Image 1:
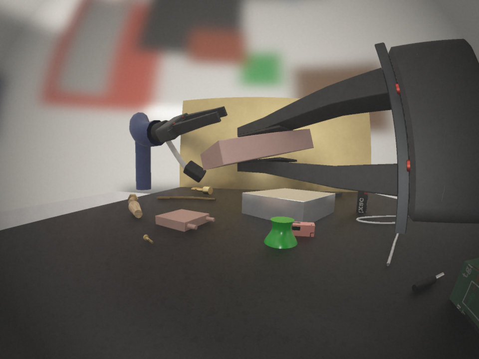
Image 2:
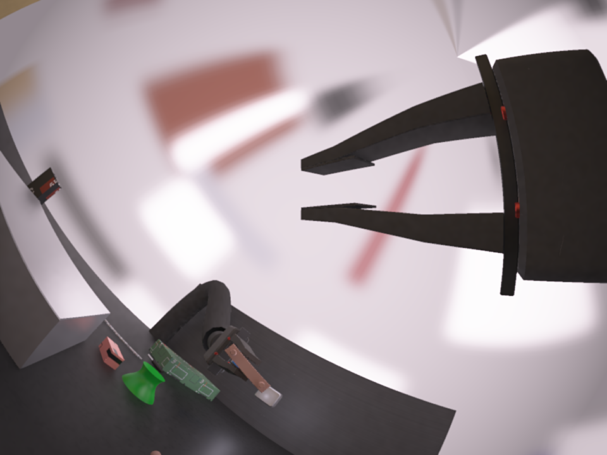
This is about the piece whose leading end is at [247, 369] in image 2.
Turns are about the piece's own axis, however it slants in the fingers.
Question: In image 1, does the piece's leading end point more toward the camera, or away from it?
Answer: away
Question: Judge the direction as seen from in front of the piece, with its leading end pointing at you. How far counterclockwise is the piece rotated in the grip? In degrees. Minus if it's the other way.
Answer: -13
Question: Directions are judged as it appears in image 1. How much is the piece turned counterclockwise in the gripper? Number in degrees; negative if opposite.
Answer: 13
